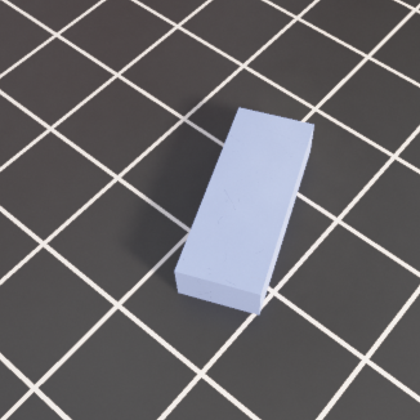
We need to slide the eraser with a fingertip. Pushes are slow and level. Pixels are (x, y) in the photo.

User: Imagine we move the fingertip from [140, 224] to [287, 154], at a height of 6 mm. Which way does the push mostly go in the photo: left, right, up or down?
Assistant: right

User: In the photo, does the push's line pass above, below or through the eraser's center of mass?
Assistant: Above it

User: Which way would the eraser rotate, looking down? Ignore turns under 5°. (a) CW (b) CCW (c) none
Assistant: a
